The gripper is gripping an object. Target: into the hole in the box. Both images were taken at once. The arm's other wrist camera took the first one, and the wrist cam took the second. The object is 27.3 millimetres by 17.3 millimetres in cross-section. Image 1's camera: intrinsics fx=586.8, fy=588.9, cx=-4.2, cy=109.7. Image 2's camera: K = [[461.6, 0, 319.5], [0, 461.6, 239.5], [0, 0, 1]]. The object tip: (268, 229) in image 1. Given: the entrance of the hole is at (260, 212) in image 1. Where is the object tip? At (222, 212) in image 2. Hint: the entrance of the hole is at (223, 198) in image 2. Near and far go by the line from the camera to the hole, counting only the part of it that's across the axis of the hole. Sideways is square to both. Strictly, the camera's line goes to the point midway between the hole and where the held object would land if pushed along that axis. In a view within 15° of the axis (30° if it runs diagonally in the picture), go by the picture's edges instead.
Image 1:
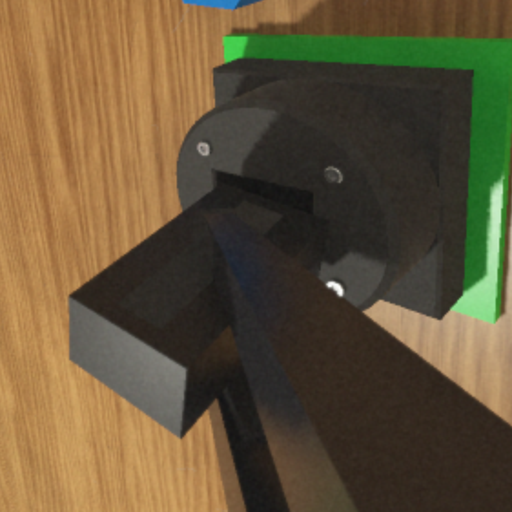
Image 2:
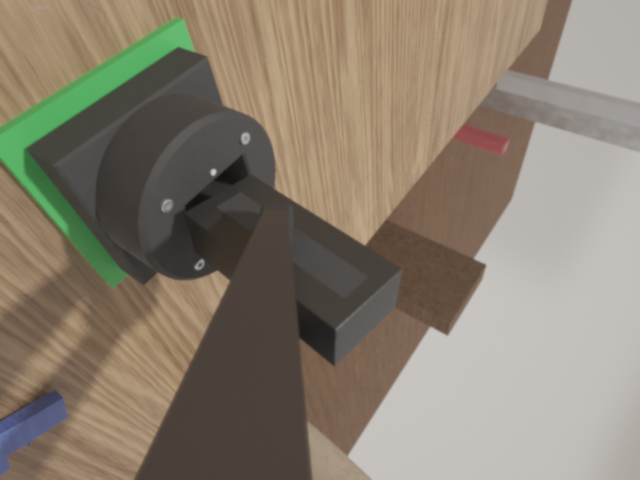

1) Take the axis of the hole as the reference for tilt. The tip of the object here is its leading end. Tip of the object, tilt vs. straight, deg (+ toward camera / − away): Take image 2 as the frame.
-3°
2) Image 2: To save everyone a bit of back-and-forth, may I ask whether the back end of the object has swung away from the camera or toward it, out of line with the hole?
Toward
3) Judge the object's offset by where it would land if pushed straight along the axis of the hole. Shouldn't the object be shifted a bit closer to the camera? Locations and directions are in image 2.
No
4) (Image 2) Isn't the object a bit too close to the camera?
Yes
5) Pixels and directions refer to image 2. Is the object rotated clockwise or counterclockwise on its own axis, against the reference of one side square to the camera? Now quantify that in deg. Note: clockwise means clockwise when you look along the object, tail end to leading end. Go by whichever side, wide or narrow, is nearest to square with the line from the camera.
clockwise, 32°
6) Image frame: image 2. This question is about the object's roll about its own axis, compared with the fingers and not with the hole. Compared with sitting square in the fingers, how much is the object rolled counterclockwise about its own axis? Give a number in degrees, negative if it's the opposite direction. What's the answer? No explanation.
0
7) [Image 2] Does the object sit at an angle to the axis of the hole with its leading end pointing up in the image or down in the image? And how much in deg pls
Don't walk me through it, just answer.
up, 6°
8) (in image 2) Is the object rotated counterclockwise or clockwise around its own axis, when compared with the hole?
clockwise
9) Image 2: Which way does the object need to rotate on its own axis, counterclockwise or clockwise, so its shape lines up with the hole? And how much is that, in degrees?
counterclockwise, 10°
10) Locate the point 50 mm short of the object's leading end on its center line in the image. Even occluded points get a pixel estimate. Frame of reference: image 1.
(160, 328)
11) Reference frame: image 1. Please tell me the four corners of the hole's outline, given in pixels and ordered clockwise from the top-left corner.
(213, 170), (311, 194), (313, 258), (218, 227)
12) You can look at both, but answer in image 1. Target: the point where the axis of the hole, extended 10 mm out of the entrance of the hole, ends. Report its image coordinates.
(239, 226)
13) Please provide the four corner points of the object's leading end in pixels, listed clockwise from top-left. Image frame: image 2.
(183, 212), (251, 174), (256, 212), (194, 251)
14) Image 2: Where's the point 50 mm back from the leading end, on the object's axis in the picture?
(332, 291)
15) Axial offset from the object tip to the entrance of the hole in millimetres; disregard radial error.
5.6 mm
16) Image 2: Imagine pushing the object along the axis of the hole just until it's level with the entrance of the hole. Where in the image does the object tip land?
(211, 206)
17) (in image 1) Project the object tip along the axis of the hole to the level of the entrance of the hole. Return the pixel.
(280, 220)
